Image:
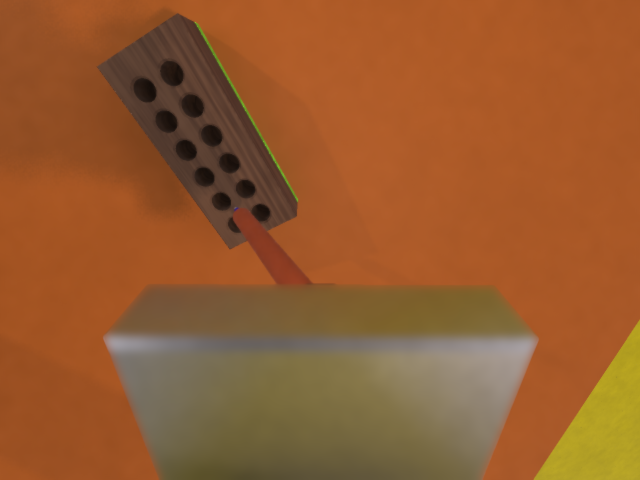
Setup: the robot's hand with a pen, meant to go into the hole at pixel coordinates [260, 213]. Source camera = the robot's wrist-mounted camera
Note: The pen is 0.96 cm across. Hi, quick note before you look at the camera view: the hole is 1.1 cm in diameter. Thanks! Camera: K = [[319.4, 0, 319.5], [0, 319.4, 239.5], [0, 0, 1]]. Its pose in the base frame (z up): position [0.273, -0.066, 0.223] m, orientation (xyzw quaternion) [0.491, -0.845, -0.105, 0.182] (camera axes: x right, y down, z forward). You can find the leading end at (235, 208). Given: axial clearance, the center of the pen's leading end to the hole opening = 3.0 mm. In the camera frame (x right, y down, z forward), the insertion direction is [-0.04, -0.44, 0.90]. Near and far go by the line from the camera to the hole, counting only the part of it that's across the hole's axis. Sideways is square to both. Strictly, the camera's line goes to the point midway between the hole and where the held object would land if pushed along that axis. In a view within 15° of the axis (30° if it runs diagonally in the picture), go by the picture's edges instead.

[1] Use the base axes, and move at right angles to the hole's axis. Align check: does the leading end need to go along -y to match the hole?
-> yes
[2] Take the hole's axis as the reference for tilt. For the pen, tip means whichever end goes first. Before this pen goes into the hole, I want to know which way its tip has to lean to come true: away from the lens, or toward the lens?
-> Toward the lens
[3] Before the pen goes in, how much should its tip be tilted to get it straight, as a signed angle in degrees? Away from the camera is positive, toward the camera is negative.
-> -14°
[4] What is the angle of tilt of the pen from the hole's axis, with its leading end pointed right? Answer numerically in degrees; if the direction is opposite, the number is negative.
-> -20
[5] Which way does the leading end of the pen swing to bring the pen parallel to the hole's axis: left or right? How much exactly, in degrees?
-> 20° right
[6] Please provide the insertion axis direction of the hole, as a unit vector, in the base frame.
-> [0.00, -0.19, -0.98]
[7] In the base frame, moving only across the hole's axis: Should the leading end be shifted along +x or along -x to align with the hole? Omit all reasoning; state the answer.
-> -x
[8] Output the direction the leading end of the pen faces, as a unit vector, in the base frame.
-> [0.14, 0.20, -0.97]
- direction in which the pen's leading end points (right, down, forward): [-0.44, -0.36, 0.82]
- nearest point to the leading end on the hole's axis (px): (259, 215)
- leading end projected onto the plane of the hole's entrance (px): (236, 206)
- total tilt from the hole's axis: 24°
